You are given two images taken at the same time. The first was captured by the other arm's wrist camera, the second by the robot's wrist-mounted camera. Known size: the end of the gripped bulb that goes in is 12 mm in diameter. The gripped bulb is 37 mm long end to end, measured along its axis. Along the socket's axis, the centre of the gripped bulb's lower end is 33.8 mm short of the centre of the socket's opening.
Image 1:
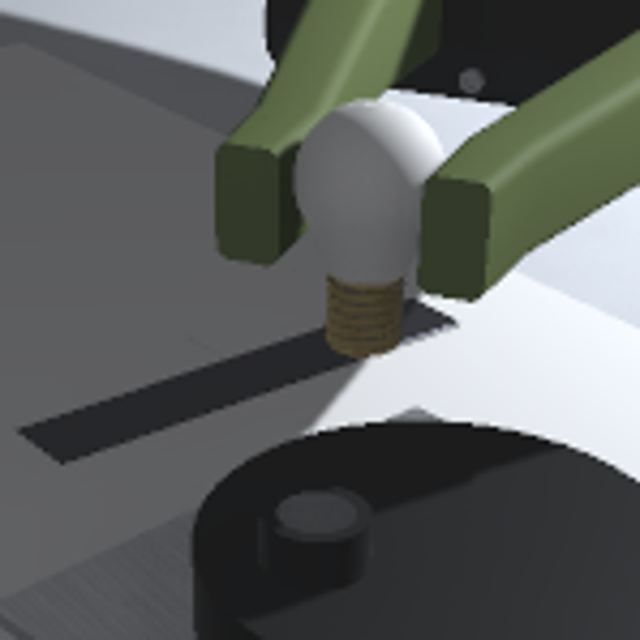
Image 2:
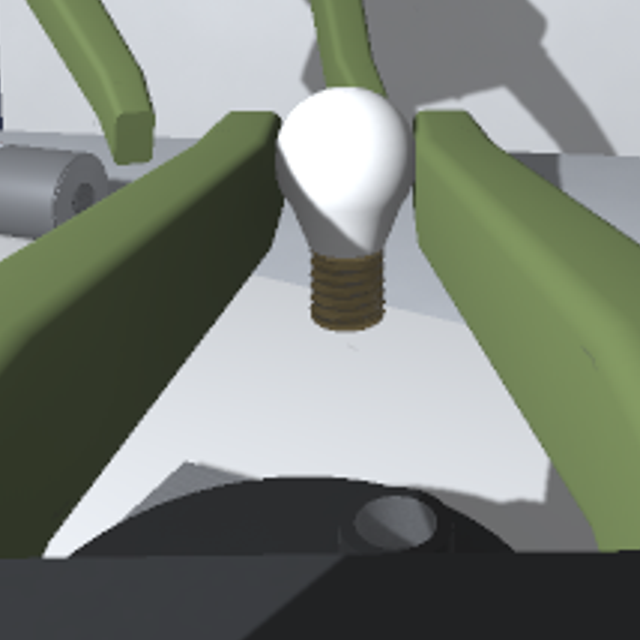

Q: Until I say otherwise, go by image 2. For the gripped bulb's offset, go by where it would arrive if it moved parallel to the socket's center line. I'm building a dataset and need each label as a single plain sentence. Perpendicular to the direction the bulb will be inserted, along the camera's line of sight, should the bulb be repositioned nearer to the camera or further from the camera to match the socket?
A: It should be repositioned nearer to the camera.
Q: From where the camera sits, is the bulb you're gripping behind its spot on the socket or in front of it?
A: Behind
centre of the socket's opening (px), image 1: (316,512)
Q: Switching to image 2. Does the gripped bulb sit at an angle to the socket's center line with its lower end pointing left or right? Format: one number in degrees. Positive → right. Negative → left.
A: 0
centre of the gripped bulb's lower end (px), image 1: (363,341)
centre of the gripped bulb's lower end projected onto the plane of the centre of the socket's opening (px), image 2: (349,513)
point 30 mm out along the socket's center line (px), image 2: (395,345)
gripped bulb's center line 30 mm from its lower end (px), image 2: (346,131)
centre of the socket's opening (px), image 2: (396,521)
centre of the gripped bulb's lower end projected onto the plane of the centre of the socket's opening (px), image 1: (354,528)
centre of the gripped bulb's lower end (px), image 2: (347,316)
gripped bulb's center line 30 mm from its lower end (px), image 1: (371,149)
